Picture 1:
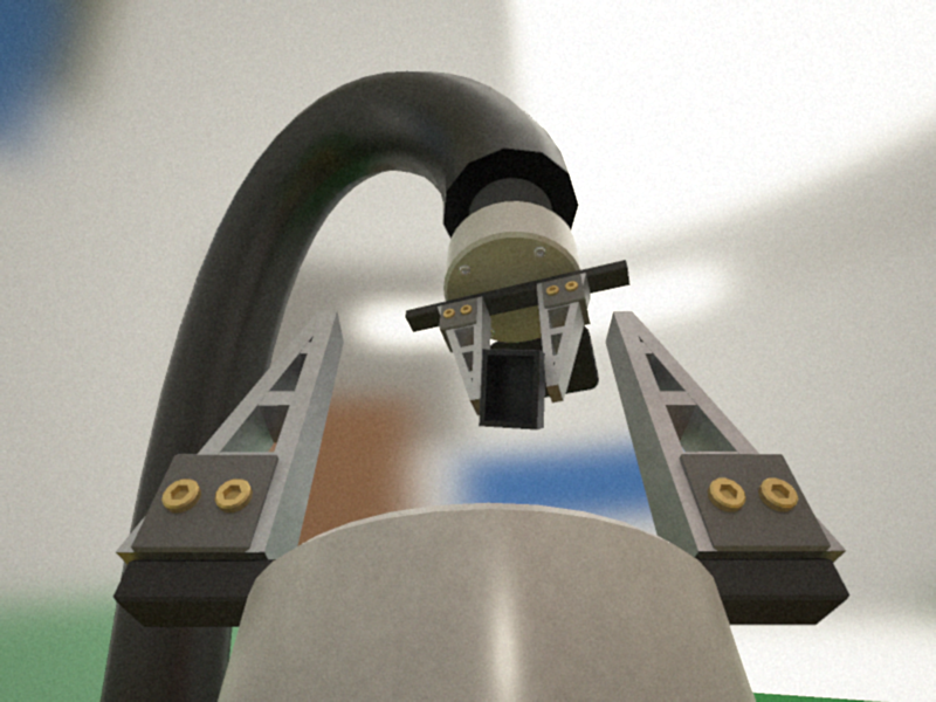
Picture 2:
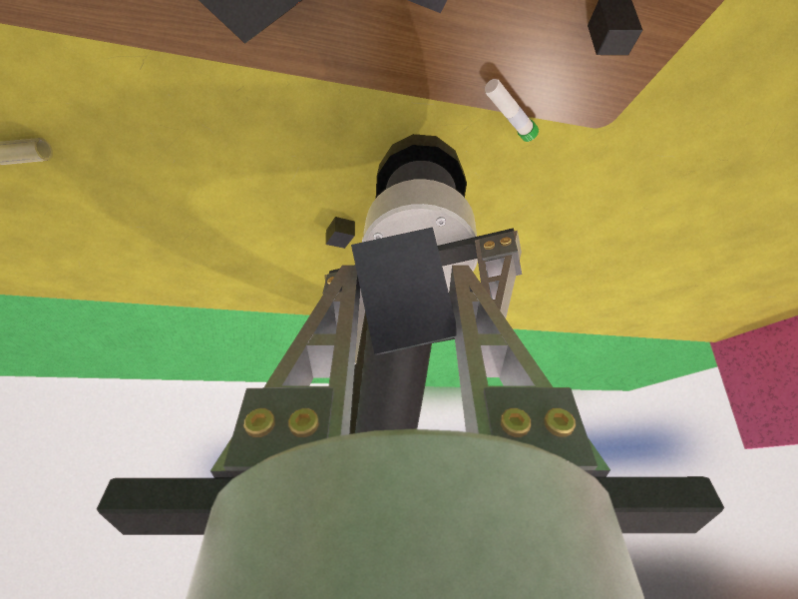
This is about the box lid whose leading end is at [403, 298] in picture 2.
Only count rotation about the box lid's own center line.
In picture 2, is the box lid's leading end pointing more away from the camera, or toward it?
Away

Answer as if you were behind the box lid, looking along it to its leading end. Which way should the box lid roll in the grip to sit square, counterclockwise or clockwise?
Clockwise

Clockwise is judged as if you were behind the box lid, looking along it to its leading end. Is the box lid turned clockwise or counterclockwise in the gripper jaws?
Counterclockwise
